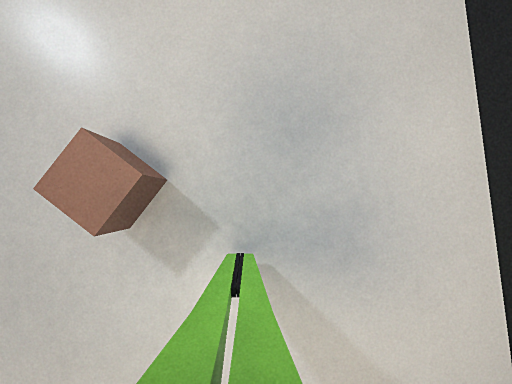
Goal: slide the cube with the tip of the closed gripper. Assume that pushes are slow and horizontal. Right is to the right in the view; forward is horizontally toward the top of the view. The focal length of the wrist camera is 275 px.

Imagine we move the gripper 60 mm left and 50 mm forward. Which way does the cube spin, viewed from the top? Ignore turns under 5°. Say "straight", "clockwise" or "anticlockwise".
anticlockwise

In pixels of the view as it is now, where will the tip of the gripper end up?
(142, 174)

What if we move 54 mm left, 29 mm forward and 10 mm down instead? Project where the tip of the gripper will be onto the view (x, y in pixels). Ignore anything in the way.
(158, 209)
